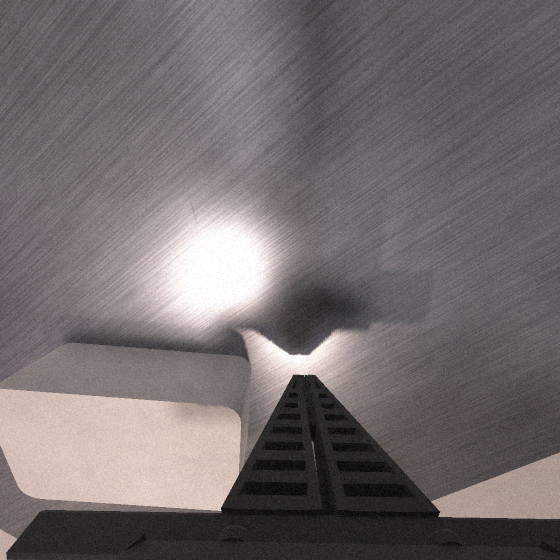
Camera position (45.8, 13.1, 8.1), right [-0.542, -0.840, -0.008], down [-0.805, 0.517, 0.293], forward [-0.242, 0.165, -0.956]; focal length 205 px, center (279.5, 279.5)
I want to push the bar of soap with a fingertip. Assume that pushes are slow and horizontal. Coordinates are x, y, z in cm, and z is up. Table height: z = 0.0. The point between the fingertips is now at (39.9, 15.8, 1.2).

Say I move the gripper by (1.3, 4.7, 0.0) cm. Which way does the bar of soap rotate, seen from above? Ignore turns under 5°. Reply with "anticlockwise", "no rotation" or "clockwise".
no rotation

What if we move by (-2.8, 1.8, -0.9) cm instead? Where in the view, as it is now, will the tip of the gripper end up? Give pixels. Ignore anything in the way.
(299, 421)

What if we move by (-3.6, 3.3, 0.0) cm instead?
(284, 462)
